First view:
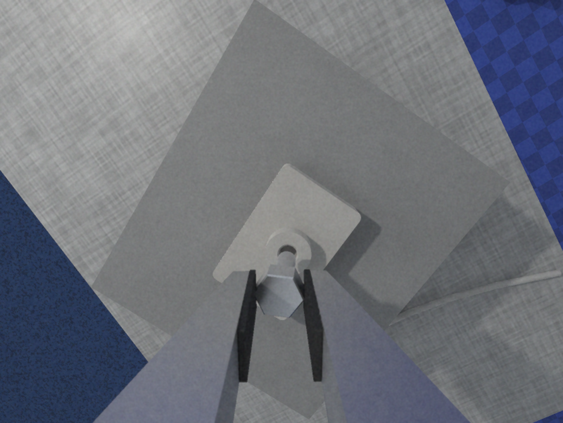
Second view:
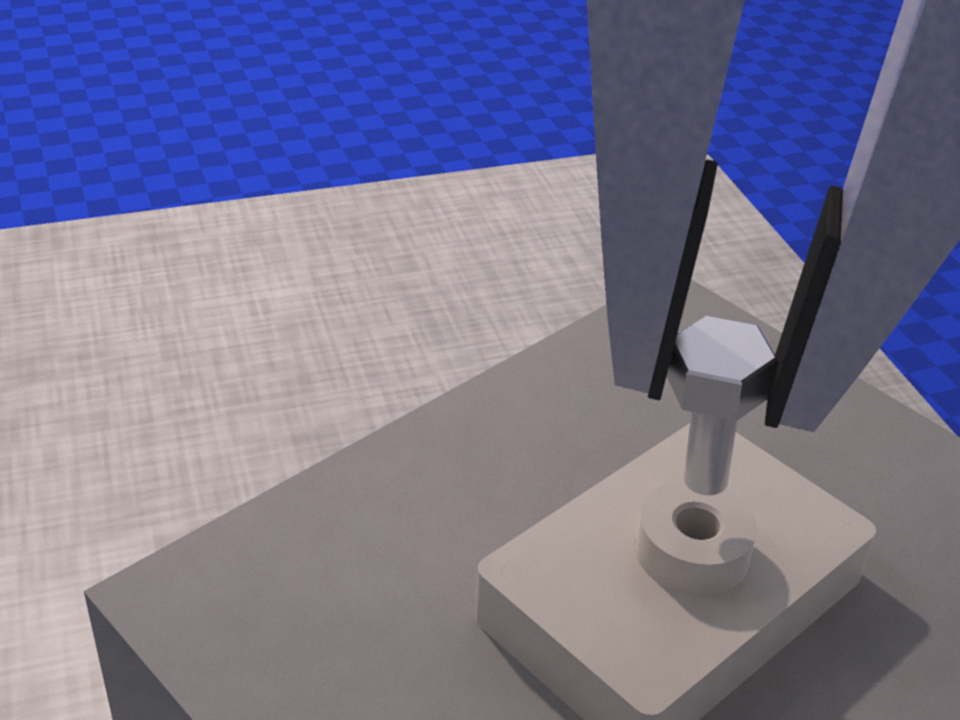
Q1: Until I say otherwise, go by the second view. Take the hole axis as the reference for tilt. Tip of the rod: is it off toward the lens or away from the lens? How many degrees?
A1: Away from the lens, 3°
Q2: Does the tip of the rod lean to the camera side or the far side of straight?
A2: It leans to the far side, by 3°.
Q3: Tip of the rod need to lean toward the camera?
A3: Yes
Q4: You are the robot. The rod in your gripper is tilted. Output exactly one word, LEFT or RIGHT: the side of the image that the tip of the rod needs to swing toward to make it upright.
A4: LEFT
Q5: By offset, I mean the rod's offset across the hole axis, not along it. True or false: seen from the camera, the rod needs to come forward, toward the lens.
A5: True
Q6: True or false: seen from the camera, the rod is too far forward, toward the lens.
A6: False
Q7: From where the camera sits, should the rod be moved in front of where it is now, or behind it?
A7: in front
